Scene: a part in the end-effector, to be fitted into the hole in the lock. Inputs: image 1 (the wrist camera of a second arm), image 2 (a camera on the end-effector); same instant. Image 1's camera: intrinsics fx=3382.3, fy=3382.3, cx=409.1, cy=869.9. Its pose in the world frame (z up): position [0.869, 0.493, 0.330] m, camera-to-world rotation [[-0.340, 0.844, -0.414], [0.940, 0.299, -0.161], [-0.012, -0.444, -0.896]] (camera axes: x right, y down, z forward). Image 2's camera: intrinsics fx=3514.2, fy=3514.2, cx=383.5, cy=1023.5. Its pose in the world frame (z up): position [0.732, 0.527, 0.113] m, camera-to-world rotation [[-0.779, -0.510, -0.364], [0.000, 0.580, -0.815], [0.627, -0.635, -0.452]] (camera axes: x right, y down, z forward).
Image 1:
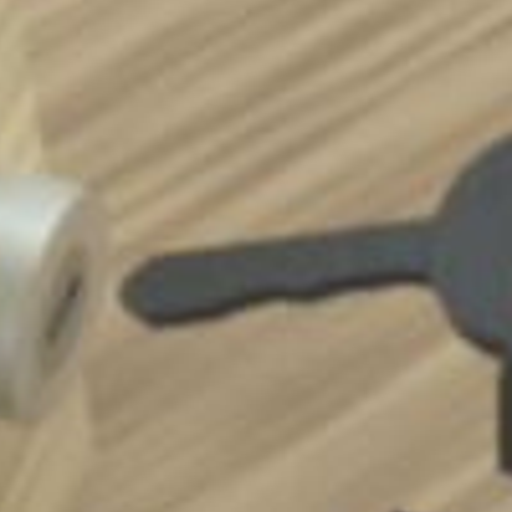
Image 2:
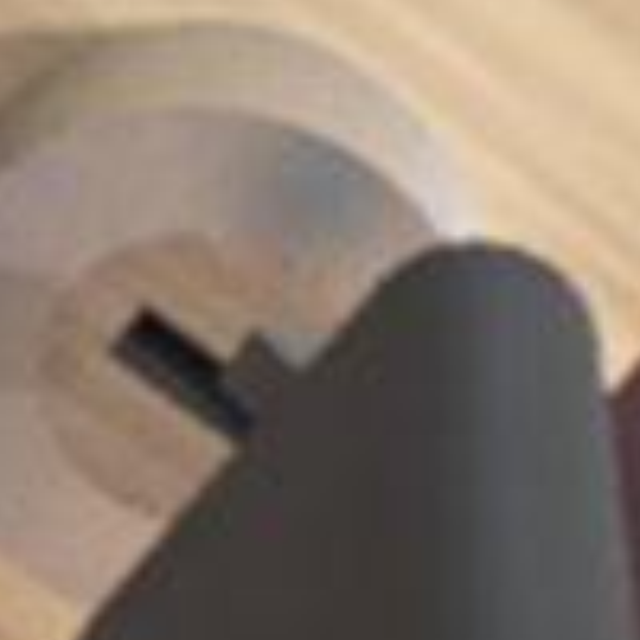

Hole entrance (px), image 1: (63, 310)
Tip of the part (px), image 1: (123, 296)
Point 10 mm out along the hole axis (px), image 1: (158, 338)
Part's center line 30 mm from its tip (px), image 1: (422, 257)
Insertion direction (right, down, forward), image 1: [-0.94, -0.30, 0.16]
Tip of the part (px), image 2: (274, 368)
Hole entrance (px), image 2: (200, 382)
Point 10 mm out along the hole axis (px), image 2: (189, 492)
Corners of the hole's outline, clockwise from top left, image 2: (144, 300), (297, 412), (254, 462), (102, 353)
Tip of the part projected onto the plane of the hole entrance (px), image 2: (278, 298)
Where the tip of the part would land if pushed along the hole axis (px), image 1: (58, 277)

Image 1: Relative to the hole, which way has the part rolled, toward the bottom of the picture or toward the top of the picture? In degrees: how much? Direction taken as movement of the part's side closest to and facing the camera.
0°

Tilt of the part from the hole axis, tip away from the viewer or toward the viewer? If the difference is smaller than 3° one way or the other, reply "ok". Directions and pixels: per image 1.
Away

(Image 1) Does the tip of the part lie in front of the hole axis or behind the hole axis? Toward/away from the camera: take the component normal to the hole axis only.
In front

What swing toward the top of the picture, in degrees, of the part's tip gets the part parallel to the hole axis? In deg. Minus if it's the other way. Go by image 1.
22

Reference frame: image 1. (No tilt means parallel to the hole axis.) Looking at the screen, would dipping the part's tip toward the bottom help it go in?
No

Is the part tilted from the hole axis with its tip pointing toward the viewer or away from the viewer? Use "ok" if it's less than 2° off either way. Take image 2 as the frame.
Away
